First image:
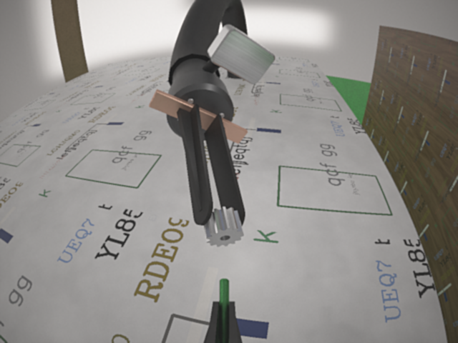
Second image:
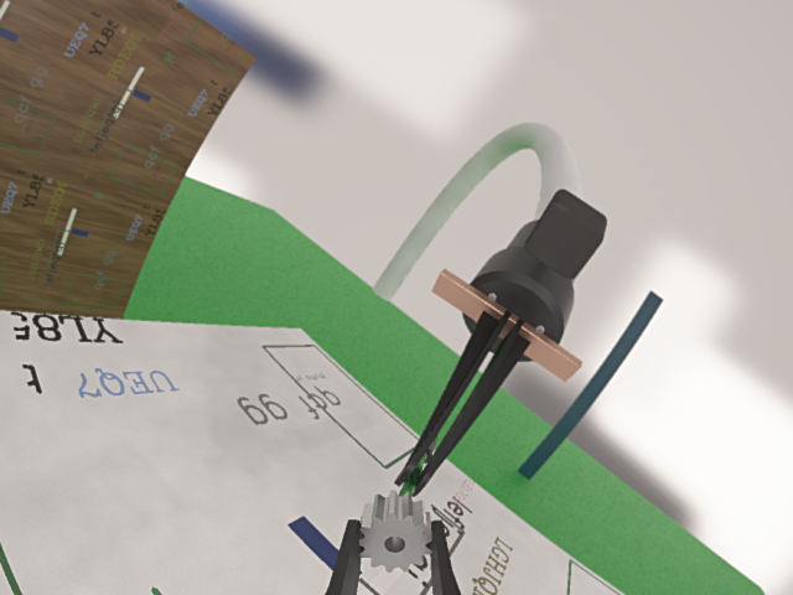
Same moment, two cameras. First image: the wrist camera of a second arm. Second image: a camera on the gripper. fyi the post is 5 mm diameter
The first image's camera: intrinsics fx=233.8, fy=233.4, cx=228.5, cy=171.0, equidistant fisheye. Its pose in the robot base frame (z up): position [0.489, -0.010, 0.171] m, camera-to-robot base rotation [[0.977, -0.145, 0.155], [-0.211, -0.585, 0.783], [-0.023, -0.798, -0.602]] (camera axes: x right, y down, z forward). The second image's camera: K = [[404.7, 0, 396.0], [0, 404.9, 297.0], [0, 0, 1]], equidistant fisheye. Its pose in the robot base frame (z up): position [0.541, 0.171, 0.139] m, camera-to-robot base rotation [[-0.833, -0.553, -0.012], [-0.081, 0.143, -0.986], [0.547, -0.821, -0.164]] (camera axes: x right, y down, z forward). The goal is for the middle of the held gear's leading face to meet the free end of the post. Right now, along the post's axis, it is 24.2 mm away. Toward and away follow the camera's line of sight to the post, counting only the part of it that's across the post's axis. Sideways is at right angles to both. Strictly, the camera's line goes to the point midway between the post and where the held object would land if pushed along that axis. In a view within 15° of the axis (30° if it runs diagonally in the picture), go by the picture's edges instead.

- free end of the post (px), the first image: [224, 279]
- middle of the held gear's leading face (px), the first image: [225, 238]
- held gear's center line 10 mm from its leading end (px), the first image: [222, 223]
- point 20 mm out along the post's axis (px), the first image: [224, 245]
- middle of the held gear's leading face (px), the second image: [395, 519]
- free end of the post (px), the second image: [404, 496]
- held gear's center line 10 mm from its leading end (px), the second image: [395, 536]
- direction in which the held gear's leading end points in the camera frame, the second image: [0.02, 0.00, 1.00]
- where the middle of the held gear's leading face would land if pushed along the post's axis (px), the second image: [407, 493]
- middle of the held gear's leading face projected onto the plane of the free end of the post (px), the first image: [224, 278]

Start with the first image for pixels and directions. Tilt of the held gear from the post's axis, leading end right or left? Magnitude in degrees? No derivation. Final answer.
right, 11°

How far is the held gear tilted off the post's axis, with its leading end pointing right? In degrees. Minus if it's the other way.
11

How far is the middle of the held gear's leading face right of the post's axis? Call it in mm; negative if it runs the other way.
0.2

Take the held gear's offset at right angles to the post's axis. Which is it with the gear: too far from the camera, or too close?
Too close to the camera, 1.7 mm.

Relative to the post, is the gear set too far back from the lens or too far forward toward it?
Too far forward toward the lens, 1.7 mm.
